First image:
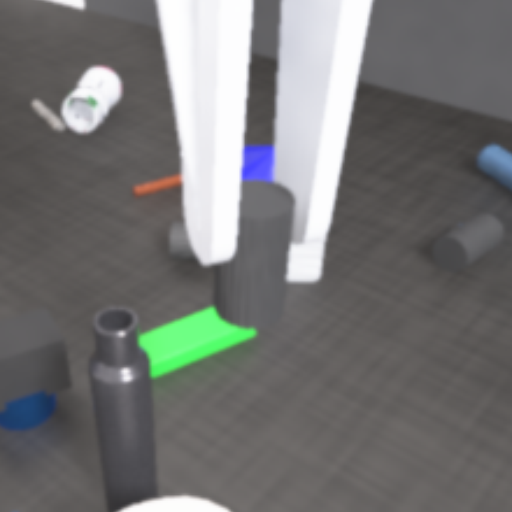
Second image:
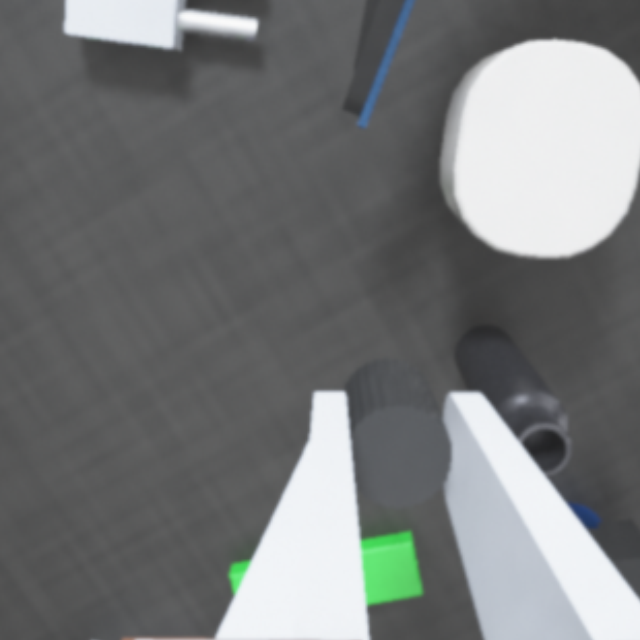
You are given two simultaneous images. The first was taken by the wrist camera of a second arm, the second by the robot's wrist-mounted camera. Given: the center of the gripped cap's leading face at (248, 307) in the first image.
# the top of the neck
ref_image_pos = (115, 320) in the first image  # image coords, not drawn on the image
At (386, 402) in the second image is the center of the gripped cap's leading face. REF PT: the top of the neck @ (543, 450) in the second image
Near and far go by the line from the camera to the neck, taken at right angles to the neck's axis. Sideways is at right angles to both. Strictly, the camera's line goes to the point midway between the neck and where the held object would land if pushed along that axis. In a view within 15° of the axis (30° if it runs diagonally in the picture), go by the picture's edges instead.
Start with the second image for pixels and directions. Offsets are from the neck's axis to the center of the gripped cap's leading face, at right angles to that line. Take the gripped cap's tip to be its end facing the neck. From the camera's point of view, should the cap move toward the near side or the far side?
Toward the far side.
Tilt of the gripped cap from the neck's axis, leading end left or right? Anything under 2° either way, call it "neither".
neither
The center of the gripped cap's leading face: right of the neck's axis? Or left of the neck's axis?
Left
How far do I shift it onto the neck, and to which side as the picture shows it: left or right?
23.7 mm to the right
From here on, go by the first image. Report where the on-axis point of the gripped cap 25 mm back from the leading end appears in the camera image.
(254, 217)
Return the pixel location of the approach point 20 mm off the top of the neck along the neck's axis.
(109, 250)
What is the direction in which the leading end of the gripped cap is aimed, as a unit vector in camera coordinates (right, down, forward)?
[0.01, 0.75, 0.66]
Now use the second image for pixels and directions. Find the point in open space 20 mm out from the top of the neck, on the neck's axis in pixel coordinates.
(567, 491)
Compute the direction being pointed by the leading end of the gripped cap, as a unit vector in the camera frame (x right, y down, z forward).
[0.01, -0.28, 0.96]
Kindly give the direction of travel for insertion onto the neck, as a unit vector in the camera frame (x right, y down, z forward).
[0.02, -0.29, 0.96]
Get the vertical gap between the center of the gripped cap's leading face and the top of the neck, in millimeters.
3.5 mm
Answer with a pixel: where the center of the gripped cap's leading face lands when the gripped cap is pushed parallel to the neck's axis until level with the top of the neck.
(385, 396)
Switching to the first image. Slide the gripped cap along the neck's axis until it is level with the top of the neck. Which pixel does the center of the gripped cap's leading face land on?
(247, 319)
